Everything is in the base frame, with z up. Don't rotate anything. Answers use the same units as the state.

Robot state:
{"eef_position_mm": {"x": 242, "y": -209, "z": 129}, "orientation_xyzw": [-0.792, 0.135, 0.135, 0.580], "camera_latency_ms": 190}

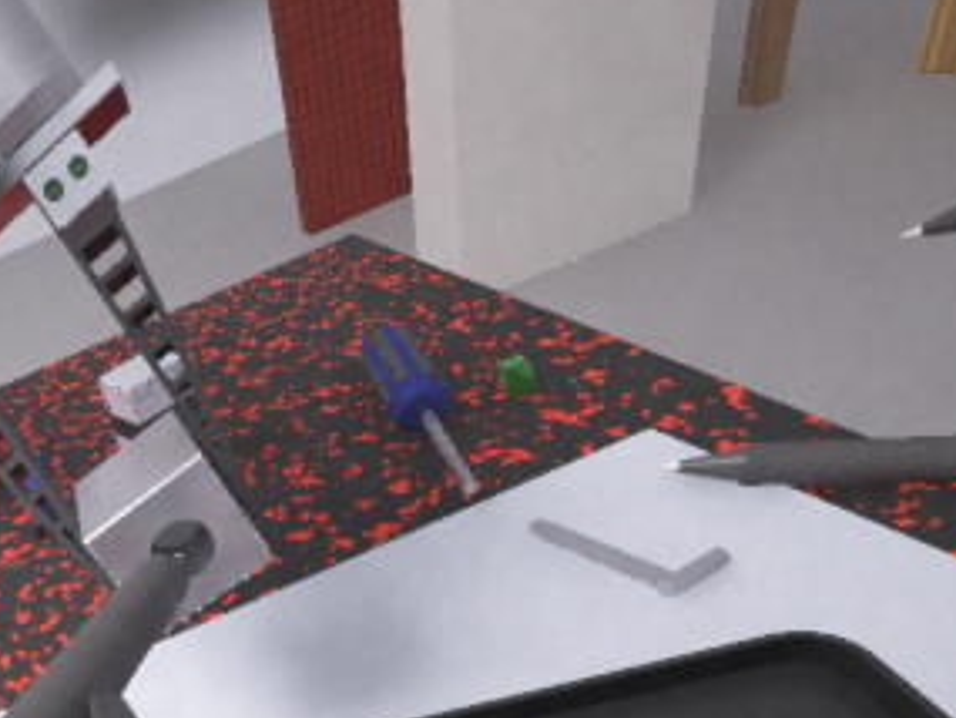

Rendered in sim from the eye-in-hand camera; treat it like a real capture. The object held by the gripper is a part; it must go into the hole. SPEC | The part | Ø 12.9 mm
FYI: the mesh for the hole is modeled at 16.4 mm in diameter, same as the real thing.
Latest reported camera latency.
190 ms
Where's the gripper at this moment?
{"x": 242, "y": -209, "z": 129}
